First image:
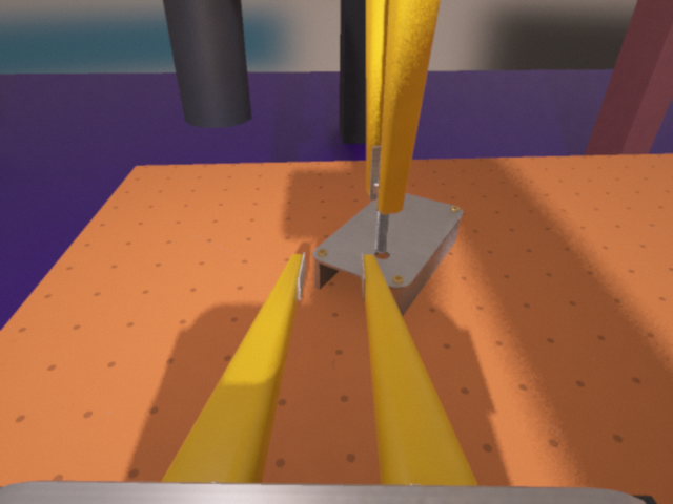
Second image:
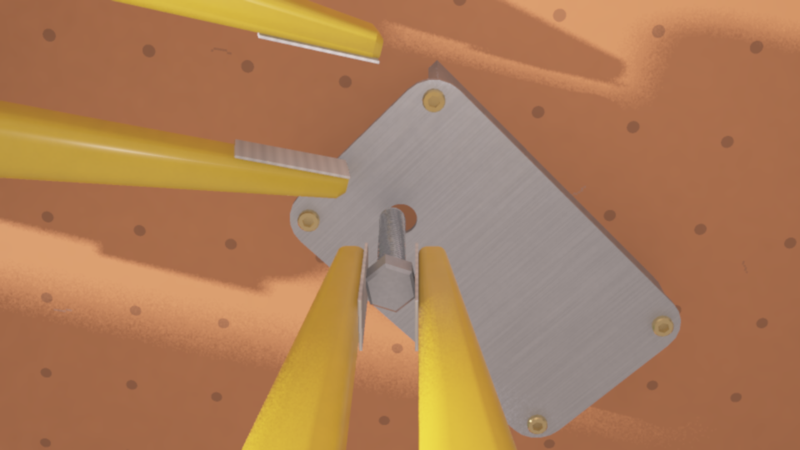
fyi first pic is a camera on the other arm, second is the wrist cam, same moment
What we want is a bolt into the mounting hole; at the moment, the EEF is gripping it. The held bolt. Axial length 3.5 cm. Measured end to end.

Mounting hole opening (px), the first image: [382, 254]
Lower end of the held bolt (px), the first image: [380, 249]
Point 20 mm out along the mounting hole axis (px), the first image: [385, 219]
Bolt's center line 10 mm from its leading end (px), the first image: [381, 231]
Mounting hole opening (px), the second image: [400, 219]
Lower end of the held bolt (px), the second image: [392, 219]
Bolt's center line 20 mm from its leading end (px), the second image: [391, 256]
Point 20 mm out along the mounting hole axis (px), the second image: [399, 255]
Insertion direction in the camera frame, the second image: [0.02, -0.40, 0.92]
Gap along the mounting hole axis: 4.4 mm
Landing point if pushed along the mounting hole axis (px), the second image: [392, 211]
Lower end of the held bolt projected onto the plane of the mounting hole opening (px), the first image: [379, 257]

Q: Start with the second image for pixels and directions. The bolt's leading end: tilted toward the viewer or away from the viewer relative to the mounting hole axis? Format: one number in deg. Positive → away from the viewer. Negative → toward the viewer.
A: 0

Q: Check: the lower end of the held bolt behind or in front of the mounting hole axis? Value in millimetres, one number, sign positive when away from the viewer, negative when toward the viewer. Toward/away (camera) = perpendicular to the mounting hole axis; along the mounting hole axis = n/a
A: -1.7

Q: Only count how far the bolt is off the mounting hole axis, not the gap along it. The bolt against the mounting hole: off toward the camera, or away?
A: toward the camera

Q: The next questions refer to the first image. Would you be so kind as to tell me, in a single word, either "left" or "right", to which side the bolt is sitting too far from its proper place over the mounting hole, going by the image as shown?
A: left

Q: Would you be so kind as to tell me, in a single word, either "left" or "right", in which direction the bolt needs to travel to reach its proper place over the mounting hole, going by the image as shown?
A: right
